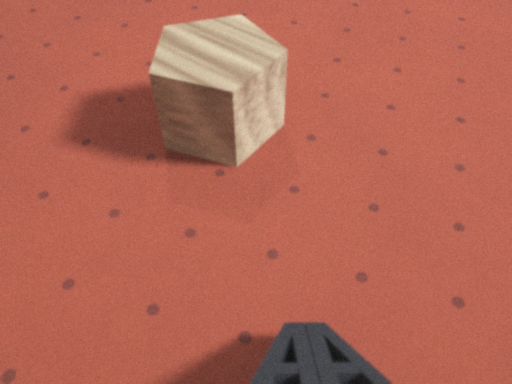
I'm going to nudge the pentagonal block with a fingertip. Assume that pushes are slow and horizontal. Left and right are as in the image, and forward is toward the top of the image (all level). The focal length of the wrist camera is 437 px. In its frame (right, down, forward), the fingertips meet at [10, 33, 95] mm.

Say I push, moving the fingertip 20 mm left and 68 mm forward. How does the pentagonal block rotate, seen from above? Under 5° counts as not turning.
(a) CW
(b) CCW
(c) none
c

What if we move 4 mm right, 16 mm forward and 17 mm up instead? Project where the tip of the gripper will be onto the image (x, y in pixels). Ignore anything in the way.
[323, 237]

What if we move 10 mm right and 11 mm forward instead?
[343, 295]
